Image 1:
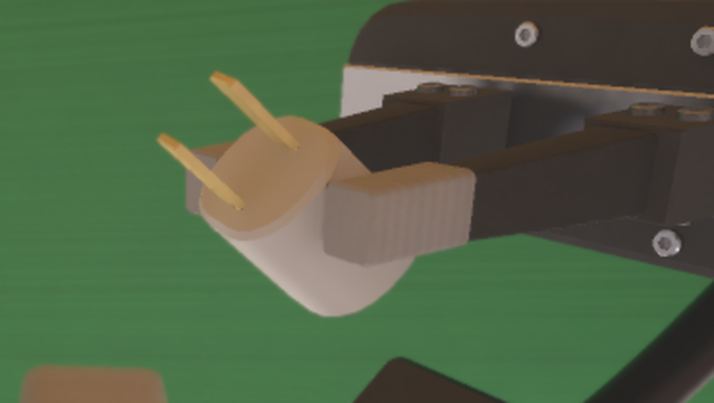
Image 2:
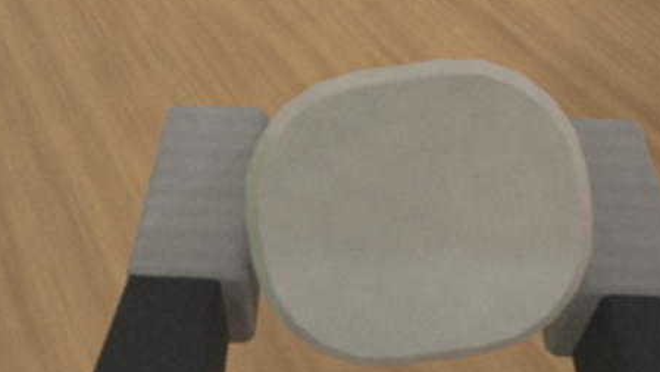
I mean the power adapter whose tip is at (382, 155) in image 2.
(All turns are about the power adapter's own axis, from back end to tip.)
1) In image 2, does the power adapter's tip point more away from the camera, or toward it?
Away
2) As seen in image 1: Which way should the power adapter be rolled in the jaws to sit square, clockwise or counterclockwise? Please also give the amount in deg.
Counterclockwise, 10 degrees
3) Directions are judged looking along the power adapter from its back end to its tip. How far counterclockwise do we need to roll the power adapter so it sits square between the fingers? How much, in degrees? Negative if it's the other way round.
-10
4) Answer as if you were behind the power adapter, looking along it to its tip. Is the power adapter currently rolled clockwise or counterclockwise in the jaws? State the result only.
Counterclockwise
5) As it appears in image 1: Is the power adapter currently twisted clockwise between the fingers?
Yes
